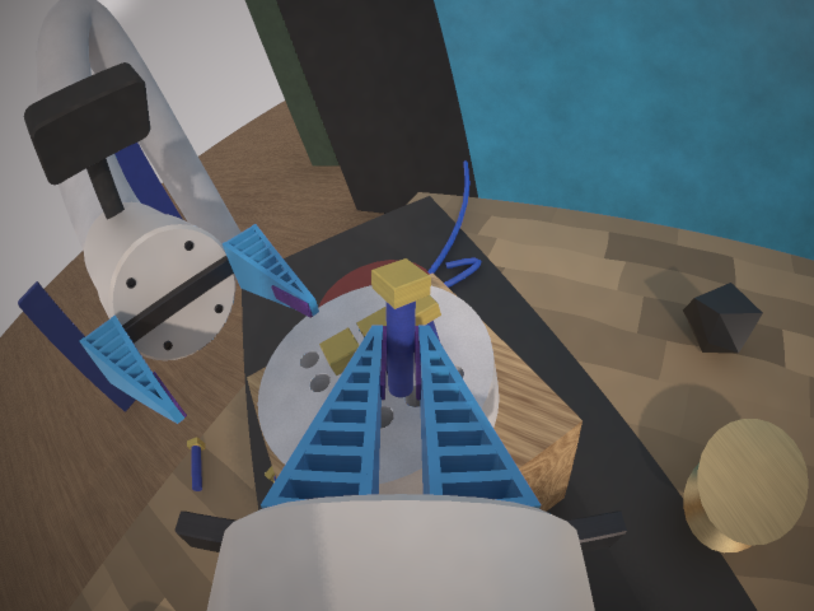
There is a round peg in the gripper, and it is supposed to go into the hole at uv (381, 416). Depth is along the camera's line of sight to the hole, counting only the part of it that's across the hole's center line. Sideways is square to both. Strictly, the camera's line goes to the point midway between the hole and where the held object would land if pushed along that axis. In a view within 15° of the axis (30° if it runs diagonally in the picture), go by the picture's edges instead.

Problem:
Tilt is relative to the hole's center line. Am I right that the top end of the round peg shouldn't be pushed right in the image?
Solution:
Yes
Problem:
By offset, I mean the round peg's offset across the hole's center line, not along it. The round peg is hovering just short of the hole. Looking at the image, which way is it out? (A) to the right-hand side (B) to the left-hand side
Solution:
A
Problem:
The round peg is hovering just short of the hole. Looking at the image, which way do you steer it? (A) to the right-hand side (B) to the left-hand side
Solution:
B
